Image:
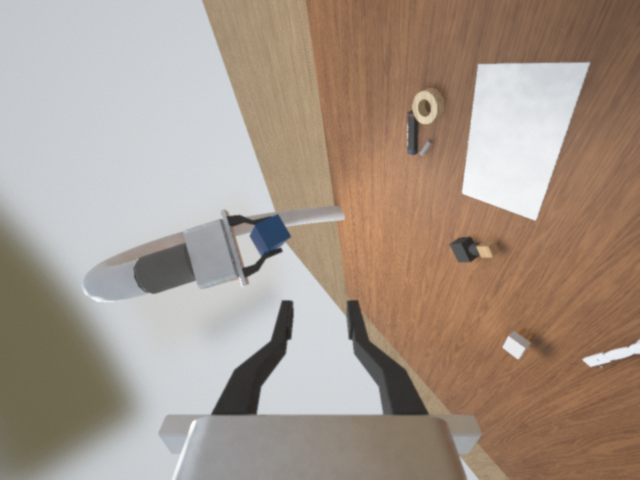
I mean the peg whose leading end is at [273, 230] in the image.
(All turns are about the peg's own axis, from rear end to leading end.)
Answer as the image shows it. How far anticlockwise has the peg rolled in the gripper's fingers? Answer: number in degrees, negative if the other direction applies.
13
